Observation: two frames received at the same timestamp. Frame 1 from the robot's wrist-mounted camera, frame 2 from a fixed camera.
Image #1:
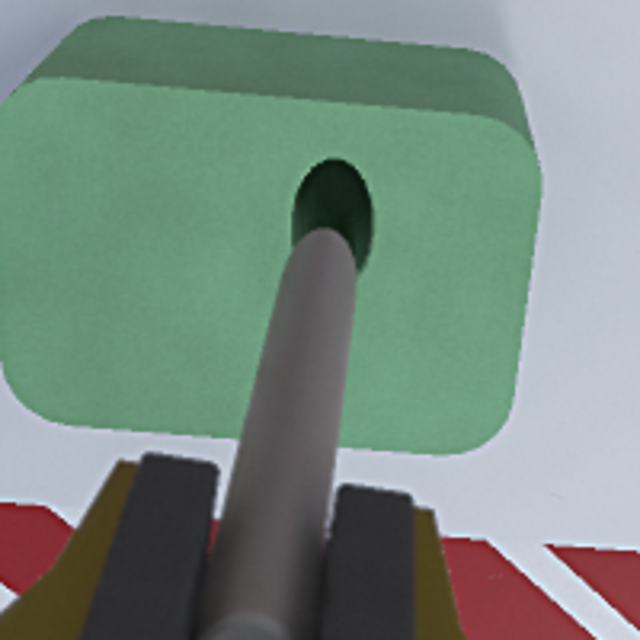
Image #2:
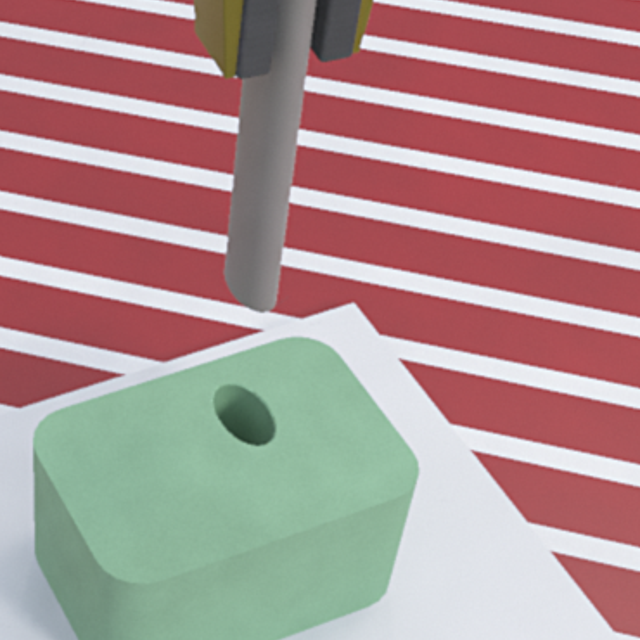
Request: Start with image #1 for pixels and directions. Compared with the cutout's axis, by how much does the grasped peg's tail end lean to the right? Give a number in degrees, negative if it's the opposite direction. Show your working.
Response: Tip at (317, 296)
50 mm back along its center line: (283, 475)
If it were straight, that would be at (289, 475)
The difference has a component of 6.1 px to the left
At about 9.63 px/mm, that's 6.1 / 9.63 = 0.6 mm
Its tail end leans asin(0.6 / 50) = 1° that way, so its tip points to the right
So: -1
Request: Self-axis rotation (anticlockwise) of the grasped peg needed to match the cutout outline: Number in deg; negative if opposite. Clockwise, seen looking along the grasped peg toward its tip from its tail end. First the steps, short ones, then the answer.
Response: Across its tip, its midline runs from (283, 290) to (350, 302)
Matched to the cutout, that would run from (283, 293) to (350, 299)
So it's rolled about 5° clockwise
So: 5
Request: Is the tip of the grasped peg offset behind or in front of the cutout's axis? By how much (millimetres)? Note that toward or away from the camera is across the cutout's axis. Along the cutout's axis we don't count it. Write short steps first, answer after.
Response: Image #1: tip at (317, 296), cutout at (331, 227)
Image #2: tip at (249, 286), cutout at (243, 413)
Let g be the gap along the axis, d the offset away from image #1's camera, and s the offset to the right in image #1
s ≈ -0.6 mm
In image #1 it looks 9.3 mm out along the axis: 0.33 g + 0.94 d = 9.3
In image #2 it looks 29.8 mm out along the axis: 0.68 g - 0.64 d + 0.35 s = 29.8
Solving: g = 40.2 mm, d = -4.2 mm
So: 4.2 mm in front
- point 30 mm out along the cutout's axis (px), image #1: (321, 297)
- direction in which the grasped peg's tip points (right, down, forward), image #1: [0.01, -0.48, 0.88]
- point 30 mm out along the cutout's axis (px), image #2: (255, 328)
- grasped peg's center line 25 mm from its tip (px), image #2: (259, 204)
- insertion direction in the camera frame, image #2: [0.00, 0.63, 0.78]
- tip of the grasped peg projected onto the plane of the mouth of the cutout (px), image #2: (235, 402)
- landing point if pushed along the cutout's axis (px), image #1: (331, 201)
